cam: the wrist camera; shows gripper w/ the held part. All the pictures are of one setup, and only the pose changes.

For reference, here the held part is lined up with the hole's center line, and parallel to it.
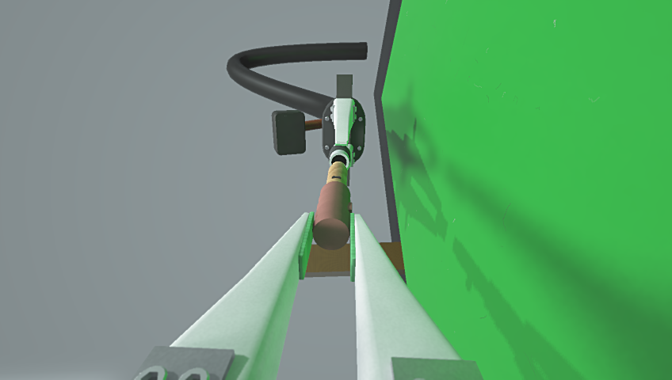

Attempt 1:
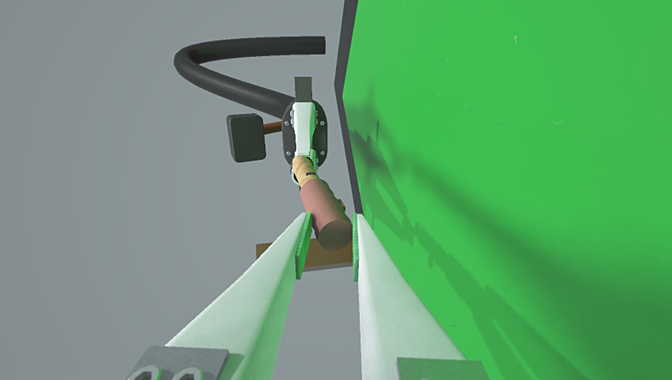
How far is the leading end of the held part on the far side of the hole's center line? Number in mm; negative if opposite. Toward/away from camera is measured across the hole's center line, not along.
-11.2

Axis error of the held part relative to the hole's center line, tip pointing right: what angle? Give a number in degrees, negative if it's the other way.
-11

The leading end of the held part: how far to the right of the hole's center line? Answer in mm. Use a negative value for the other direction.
-2.1
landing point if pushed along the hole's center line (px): (300, 161)

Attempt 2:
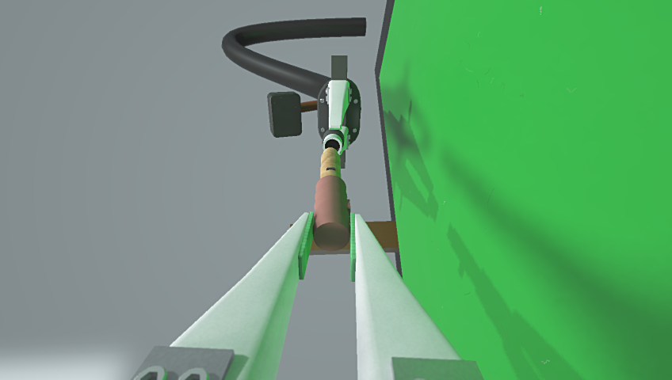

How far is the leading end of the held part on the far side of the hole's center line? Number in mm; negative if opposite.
-2.1

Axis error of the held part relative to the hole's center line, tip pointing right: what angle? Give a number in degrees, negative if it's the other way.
-4
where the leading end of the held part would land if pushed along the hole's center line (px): (332, 143)

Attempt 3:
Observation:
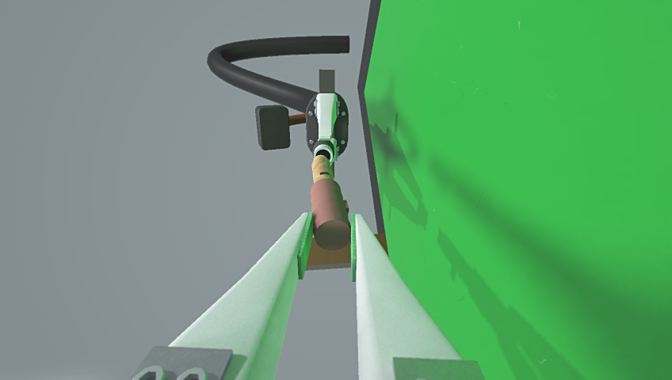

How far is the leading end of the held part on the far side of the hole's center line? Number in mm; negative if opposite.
-3.2

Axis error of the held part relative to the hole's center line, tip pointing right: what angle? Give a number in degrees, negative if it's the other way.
-6

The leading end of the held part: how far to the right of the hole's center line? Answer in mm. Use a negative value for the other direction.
-1.4
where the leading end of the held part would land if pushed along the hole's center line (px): (321, 152)

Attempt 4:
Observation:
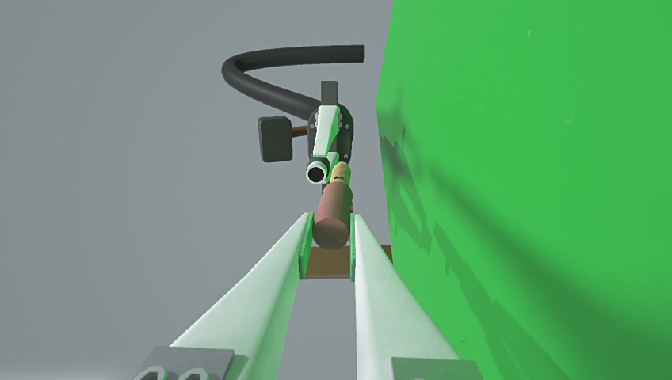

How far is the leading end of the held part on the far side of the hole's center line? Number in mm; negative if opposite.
-10.3

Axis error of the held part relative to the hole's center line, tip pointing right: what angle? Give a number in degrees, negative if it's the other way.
1

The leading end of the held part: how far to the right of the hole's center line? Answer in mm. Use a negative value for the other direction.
18.2
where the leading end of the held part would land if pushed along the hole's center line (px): (342, 168)
